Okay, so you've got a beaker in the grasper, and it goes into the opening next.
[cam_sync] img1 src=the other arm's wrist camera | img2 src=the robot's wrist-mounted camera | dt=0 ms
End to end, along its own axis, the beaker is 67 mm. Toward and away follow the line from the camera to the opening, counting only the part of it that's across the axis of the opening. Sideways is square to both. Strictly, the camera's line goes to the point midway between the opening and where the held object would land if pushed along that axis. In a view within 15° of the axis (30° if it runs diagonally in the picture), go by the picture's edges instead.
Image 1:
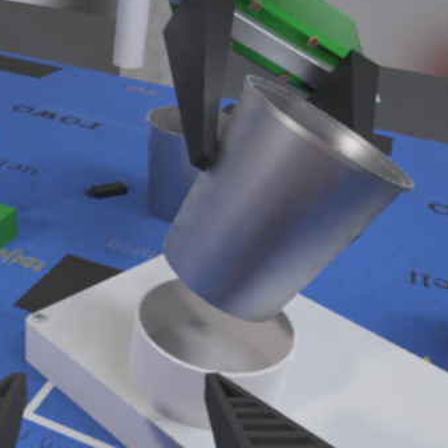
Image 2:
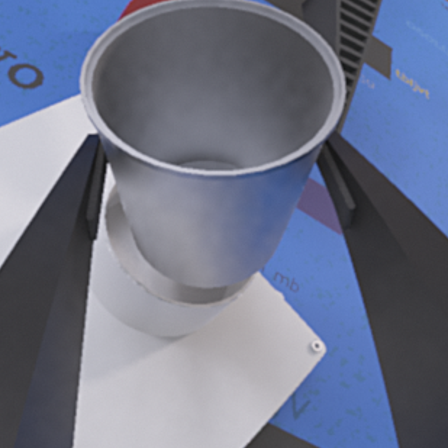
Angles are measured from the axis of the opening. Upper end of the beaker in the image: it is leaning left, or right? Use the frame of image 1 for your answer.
right

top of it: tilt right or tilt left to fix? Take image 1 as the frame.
left

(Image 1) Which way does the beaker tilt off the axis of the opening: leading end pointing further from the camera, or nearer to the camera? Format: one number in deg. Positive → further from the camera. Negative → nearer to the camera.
-7

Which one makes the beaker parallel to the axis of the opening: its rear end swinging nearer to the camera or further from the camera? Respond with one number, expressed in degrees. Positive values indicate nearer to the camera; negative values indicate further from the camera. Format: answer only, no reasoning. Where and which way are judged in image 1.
7

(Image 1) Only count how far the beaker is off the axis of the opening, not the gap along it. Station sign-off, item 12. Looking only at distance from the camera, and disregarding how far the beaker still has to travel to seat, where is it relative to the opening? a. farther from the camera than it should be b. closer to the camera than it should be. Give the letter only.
a

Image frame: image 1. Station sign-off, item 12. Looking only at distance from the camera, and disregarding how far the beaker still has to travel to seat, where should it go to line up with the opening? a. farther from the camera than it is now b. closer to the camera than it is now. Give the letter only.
b
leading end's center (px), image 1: (219, 275)
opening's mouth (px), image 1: (216, 320)
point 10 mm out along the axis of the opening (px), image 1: (220, 300)
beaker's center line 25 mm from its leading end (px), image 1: (256, 226)
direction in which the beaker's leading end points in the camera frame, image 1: [-0.47, 0.73, 0.50]
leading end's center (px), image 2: (207, 219)
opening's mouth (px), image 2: (185, 227)
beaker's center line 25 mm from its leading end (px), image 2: (209, 174)
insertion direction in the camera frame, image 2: [-0.30, 0.60, 0.74]
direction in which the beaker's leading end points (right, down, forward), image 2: [0.09, 0.63, 0.77]
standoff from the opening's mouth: 17.2 mm
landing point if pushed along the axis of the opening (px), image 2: (187, 243)
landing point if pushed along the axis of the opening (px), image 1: (211, 310)
